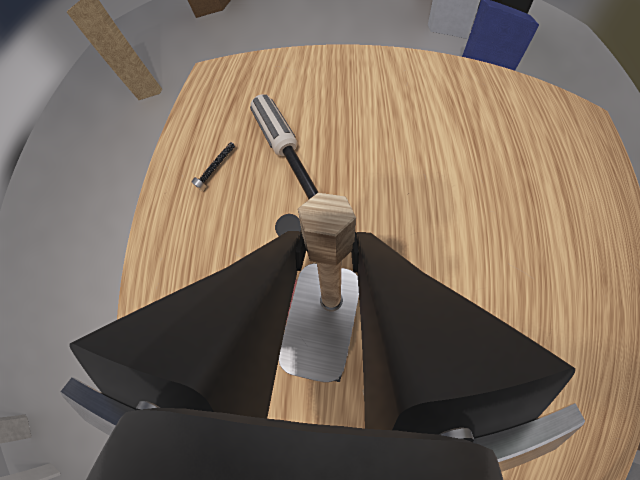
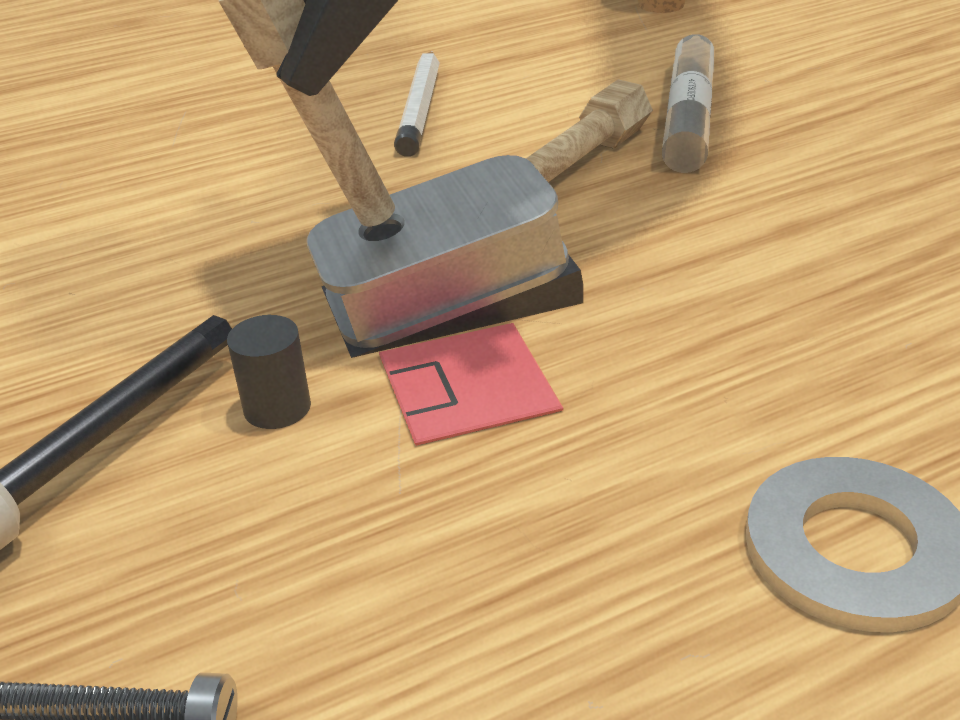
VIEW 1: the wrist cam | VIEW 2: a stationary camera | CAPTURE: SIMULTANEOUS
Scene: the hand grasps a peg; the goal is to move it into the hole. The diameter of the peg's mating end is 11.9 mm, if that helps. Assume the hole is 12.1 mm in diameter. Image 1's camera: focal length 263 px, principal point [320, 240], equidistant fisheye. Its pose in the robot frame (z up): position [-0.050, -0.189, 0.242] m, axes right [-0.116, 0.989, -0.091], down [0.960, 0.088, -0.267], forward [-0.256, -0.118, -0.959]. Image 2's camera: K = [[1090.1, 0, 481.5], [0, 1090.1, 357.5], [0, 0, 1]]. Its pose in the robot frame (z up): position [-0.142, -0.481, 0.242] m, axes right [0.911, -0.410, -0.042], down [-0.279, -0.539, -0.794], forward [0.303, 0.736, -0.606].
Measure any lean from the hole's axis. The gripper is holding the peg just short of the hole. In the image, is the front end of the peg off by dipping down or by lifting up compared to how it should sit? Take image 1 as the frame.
down

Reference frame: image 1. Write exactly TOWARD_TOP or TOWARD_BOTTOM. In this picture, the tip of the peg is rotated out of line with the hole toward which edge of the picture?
TOWARD_BOTTOM
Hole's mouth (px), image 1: [331, 300]
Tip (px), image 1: [331, 298]
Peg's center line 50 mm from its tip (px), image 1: [329, 257]
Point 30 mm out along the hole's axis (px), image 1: [330, 288]
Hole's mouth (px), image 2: [381, 227]
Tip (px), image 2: [377, 213]
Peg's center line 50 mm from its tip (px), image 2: [304, 78]
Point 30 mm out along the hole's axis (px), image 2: [354, 142]
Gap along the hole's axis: 5.2 mm
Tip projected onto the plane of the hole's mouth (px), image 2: [381, 226]
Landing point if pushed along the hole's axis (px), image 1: [331, 300]

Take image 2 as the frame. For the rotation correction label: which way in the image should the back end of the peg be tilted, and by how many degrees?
Right, 9°

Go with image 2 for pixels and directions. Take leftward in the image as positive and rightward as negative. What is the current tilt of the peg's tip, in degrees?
-9°
